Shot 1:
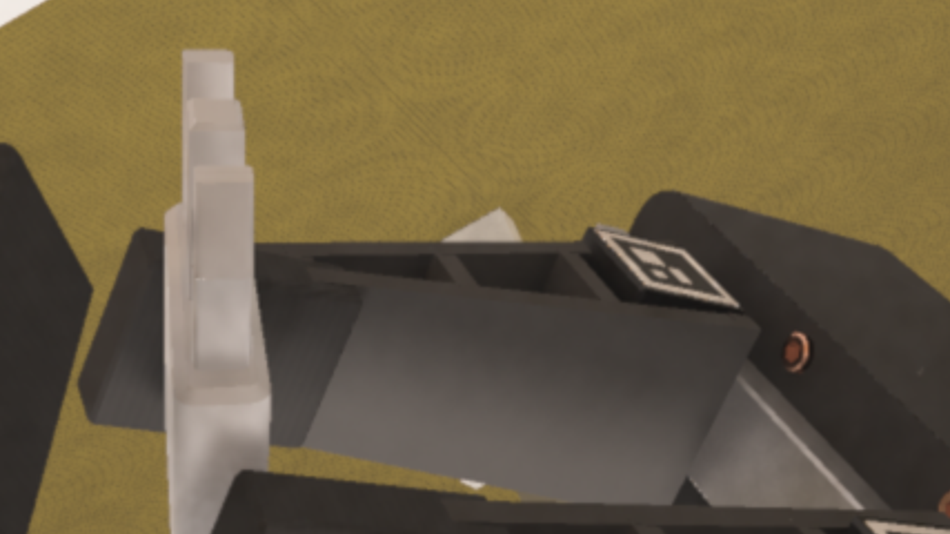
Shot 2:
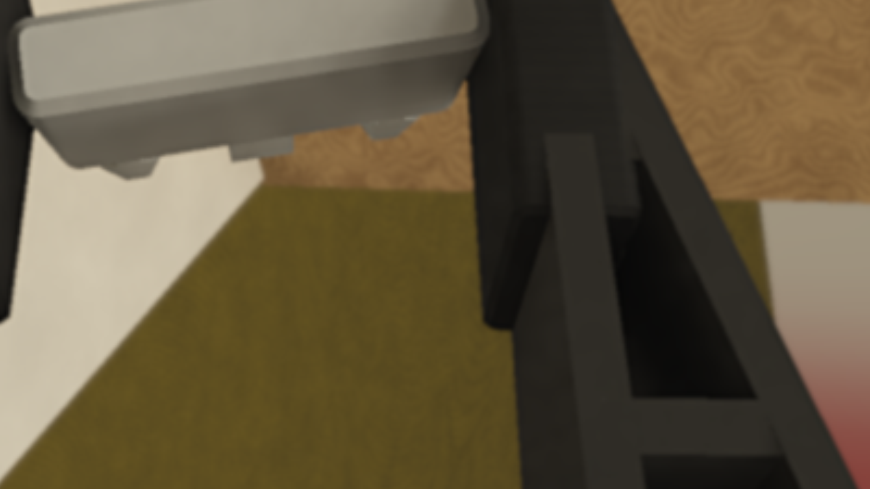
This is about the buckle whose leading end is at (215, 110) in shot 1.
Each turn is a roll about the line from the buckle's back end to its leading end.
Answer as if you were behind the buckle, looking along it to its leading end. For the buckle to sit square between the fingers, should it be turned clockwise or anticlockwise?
clockwise

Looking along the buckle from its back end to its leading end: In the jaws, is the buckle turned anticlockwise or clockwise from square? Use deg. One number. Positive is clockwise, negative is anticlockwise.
-9.9
